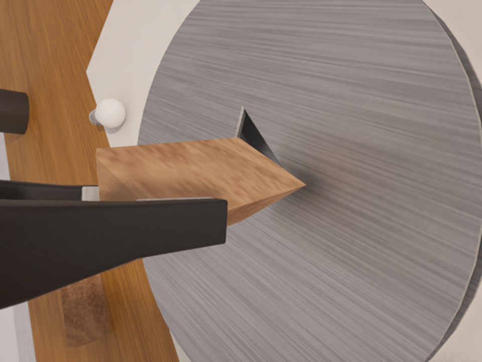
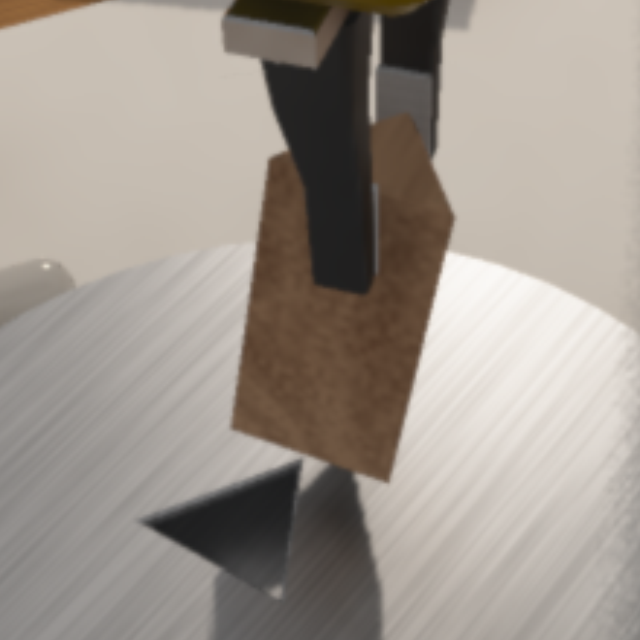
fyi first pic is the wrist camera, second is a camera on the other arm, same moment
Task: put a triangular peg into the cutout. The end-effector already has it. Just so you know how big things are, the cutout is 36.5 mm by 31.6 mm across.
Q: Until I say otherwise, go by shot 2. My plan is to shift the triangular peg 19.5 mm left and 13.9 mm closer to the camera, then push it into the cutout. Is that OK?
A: Not yet. Swing the triangular peg's rear end 12 degrees left and 6 degrees closer to the camera, pivoting on its tip. Twist it 16 degrees clockwise, as seen from its rear end. Then make that move, and push it straight in.
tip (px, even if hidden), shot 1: (261, 181)
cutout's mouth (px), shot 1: (247, 152)
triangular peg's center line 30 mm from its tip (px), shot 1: (212, 193)
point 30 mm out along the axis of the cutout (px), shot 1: (194, 147)
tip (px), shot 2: (324, 431)
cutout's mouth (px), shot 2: (240, 525)
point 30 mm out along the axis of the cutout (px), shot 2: (226, 428)
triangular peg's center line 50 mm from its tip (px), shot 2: (364, 228)
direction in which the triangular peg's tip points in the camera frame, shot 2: [-0.15, 0.68, 0.72]
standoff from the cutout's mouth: 11.0 mm
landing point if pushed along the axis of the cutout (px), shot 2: (326, 466)
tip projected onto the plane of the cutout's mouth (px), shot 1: (280, 181)
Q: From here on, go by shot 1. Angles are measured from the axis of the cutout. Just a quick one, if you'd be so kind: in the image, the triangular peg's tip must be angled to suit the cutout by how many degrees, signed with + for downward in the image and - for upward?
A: +8°
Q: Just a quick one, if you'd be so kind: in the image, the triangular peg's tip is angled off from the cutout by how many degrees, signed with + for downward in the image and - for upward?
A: -8°
